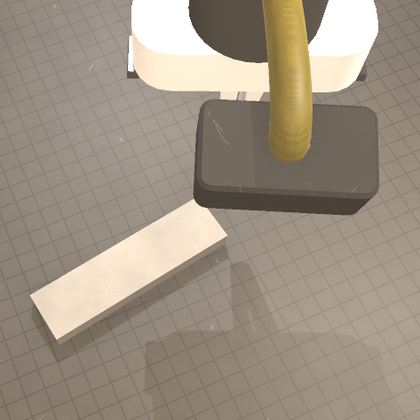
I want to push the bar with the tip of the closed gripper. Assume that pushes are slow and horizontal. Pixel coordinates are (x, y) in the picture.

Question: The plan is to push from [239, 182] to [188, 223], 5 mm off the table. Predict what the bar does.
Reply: It slides along with almost no turn.
